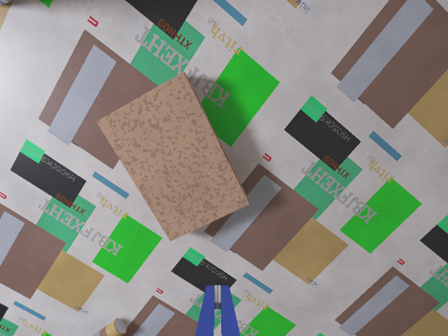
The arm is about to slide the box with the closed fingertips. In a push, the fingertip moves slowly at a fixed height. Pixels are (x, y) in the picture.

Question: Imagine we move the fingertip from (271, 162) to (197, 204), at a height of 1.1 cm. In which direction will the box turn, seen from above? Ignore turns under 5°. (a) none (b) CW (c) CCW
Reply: b
